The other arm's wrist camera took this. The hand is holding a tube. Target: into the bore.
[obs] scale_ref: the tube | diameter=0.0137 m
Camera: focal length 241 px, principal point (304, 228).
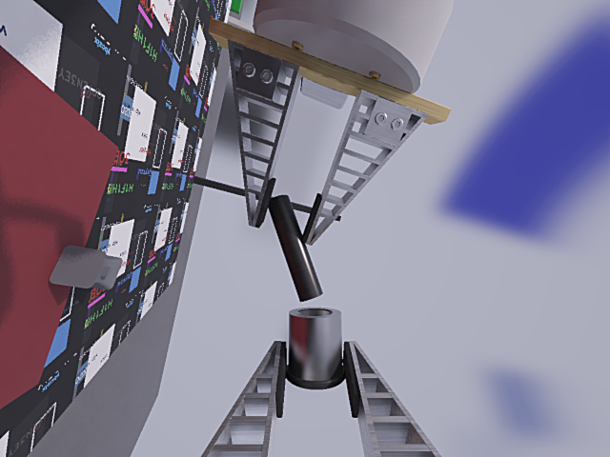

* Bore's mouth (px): (315, 312)
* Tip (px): (311, 297)
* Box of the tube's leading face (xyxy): [299, 292, 323, 302]
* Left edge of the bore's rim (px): (298, 311)
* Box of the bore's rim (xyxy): [298, 308, 332, 315]
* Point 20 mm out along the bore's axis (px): (314, 271)
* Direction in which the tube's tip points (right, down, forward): [0.33, 0.93, -0.14]
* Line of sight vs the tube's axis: 82°
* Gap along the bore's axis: 5.2 mm
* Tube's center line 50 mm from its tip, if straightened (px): (311, 209)

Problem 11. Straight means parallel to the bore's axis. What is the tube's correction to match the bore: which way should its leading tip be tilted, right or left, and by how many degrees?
Left, 20 degrees

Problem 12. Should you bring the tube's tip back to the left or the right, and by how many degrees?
The left, 20°

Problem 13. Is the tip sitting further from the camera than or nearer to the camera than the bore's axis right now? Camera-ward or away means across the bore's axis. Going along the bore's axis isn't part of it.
Further
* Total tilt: 20°
